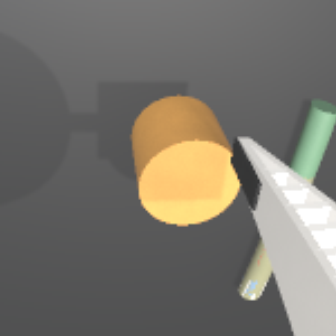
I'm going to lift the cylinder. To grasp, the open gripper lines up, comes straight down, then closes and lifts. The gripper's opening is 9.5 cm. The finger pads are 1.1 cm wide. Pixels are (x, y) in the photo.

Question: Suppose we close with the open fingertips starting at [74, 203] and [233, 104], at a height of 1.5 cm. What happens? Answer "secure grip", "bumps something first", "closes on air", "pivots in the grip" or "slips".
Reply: secure grip
